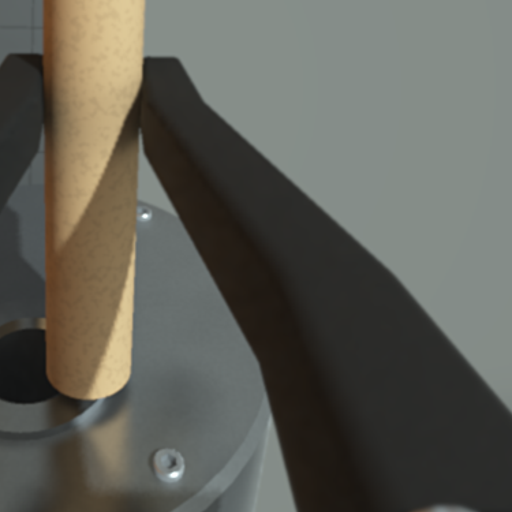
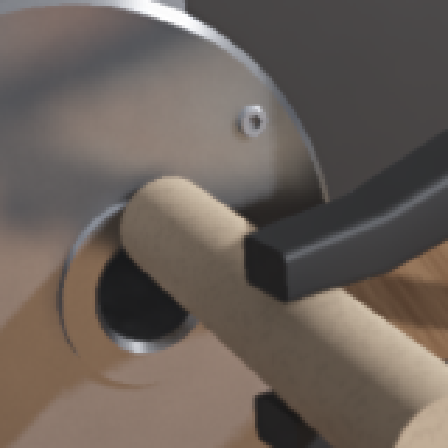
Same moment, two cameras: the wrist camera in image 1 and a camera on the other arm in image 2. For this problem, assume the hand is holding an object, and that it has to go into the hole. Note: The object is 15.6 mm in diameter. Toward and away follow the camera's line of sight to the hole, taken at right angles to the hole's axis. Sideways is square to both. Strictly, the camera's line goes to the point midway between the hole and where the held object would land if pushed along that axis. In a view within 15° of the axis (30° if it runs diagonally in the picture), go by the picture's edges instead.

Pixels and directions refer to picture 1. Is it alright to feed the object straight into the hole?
Not yet. Tilt the object's tail end 6° toward the camera, pivoting on its tip. Move the object 11.0 mm left and 3.6 mm away from the camera. Then slide it straight in.

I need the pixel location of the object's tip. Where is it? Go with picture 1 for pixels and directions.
[88, 367]

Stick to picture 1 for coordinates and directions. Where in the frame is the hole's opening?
[29, 357]

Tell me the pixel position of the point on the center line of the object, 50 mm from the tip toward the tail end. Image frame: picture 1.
[92, 113]

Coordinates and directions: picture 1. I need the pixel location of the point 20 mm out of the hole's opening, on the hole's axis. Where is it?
[27, 272]

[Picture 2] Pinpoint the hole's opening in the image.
[153, 292]

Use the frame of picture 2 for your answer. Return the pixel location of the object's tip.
[167, 224]

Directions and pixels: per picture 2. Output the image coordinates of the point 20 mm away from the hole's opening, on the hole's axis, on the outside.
[210, 331]

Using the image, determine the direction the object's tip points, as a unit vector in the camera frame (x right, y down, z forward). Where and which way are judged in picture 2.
[-0.37, -0.33, 0.87]

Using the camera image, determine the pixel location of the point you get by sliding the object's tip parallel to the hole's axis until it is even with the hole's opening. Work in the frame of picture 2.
[164, 223]

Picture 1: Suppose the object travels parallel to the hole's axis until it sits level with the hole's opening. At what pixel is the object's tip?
[88, 370]
